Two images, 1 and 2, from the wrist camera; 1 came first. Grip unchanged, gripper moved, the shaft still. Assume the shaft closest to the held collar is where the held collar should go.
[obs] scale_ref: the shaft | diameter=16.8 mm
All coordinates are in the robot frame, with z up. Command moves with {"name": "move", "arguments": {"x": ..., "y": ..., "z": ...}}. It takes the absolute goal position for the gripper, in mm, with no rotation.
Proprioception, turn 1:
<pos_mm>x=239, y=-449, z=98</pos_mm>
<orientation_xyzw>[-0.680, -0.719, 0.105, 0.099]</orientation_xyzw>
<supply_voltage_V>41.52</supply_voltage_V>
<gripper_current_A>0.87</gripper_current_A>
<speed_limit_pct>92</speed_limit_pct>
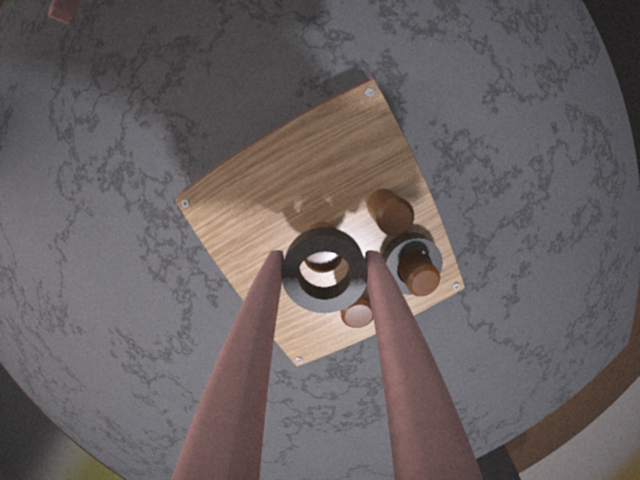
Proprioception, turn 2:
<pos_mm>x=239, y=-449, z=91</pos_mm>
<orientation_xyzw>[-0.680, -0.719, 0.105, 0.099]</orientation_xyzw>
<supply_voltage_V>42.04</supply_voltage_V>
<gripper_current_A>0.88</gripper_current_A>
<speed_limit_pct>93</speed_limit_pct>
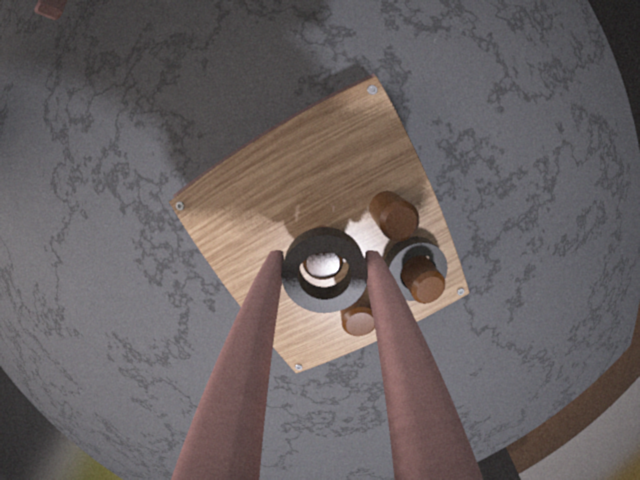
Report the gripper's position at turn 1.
x=239, y=-449, z=98
